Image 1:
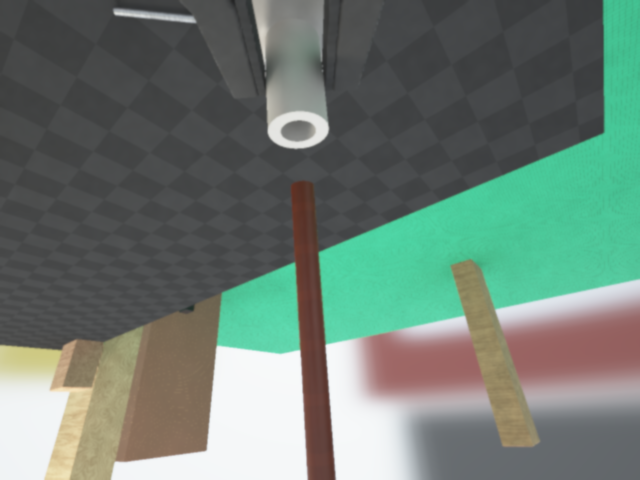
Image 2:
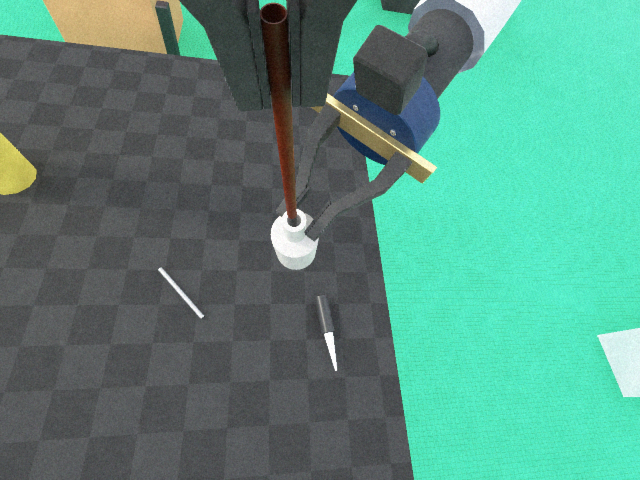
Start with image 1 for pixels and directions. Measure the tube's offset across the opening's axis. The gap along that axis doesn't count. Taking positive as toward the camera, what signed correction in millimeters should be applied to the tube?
+2 mm
